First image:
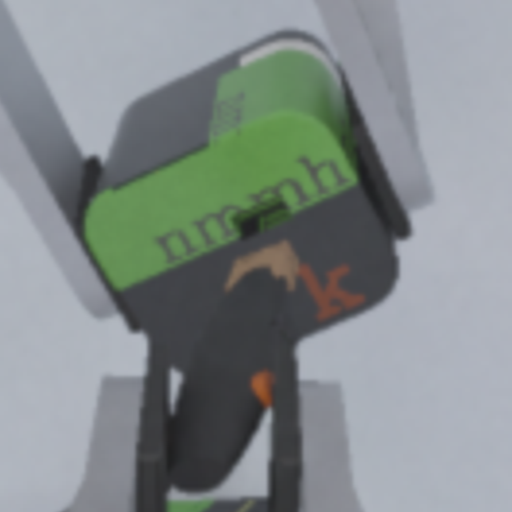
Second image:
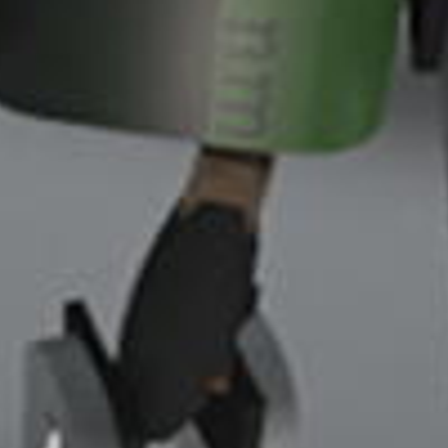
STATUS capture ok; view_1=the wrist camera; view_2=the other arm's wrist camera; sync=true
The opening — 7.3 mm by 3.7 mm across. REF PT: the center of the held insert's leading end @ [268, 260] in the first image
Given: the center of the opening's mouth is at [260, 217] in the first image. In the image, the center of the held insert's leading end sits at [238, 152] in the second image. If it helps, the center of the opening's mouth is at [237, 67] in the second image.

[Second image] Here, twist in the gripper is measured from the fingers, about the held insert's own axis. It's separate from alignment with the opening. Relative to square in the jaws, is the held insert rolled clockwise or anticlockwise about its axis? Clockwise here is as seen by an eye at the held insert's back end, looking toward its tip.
Anticlockwise
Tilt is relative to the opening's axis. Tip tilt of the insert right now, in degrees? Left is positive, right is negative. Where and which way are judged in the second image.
-8.7°
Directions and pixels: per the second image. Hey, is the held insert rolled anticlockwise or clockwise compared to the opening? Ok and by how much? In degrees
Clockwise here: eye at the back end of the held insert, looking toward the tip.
0.1 degrees anticlockwise
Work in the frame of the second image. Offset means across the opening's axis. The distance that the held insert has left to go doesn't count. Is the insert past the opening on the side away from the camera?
Yes
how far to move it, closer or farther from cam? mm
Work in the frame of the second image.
closer, 1.2 mm
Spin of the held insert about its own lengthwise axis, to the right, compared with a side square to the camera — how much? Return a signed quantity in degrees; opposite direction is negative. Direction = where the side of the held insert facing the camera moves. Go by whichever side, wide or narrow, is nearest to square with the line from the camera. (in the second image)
4.5
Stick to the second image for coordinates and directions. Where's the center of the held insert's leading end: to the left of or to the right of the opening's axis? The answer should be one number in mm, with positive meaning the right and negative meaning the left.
0.9
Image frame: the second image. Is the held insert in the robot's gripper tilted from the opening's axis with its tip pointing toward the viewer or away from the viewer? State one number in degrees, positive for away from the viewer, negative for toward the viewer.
-0.7
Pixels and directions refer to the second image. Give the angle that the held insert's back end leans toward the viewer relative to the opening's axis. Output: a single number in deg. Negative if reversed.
-0.7
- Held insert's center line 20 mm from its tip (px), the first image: [238, 353]
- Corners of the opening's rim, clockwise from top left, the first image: [228, 217], [279, 193], [293, 217], [241, 241]
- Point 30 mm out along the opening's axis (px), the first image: [251, 333]
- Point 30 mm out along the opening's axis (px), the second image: [212, 305]
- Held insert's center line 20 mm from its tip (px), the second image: [190, 297]
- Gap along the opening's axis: 10.7 mm
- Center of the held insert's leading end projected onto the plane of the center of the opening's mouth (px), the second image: [248, 60]
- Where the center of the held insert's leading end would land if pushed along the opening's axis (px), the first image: [270, 222]
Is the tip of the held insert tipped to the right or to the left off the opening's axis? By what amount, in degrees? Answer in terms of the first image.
7.4 degrees right
